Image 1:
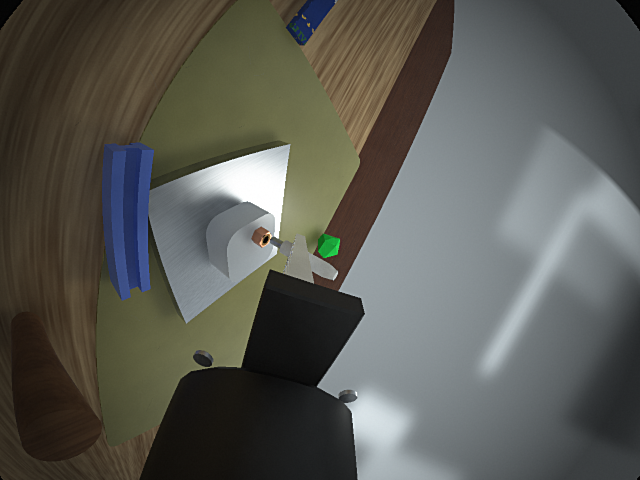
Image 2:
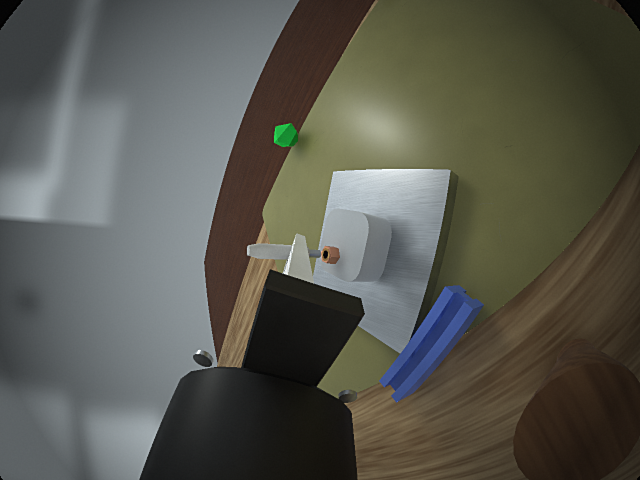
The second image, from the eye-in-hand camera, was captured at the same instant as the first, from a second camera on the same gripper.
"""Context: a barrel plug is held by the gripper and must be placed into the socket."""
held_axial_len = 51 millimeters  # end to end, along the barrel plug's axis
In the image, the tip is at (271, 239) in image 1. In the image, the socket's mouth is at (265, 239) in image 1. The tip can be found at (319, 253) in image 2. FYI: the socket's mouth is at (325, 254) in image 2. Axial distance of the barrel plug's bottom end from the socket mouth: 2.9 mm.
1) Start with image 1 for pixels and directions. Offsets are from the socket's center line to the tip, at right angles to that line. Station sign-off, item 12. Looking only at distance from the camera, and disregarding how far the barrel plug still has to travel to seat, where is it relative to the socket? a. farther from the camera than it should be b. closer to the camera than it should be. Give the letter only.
a
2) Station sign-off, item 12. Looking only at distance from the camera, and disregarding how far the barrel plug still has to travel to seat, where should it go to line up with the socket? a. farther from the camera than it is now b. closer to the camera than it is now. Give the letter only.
b
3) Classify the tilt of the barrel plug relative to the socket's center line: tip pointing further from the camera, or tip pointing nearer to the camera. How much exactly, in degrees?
1 deg further
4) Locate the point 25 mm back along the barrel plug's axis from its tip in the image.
(301, 256)
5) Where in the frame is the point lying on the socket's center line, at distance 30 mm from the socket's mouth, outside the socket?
(300, 261)
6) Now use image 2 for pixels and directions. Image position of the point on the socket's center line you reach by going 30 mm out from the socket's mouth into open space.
(286, 251)
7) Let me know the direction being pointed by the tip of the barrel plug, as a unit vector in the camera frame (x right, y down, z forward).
[0.83, 0.04, 0.55]
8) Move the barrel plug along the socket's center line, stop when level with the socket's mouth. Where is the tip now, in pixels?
(323, 254)
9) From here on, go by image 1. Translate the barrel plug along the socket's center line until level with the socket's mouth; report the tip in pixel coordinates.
(268, 237)
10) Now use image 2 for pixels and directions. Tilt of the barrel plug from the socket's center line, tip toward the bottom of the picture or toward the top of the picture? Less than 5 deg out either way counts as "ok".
ok
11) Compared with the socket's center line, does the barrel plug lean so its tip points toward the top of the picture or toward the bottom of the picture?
up
